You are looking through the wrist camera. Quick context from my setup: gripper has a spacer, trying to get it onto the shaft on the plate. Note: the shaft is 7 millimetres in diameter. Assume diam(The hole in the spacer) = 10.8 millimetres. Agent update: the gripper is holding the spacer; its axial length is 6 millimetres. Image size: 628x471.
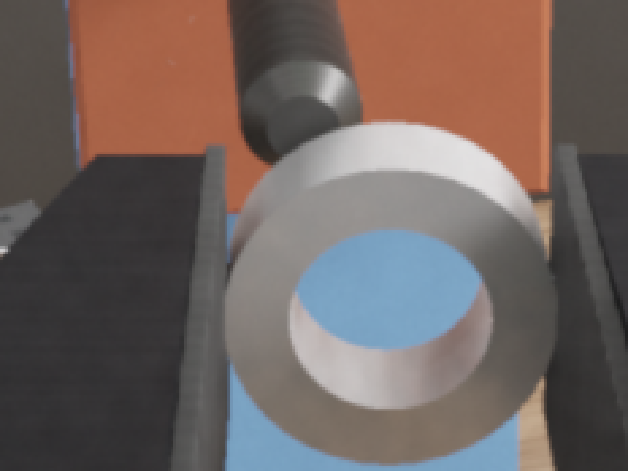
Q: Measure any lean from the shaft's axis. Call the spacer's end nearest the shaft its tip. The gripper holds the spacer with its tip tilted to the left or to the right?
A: The tip is tilted to the right.

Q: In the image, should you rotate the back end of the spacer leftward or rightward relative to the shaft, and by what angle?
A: Rightward, 4°

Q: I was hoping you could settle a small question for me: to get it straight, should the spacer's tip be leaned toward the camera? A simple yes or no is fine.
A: Yes

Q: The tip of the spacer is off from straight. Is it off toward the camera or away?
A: away

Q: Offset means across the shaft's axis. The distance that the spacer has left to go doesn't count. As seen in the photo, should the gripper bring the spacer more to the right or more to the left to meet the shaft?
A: It should bring it more to the left.

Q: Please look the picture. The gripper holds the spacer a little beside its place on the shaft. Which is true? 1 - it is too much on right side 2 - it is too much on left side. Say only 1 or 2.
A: 1

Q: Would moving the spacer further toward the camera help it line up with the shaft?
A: Yes

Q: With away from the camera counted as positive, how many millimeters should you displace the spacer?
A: -8.9 mm
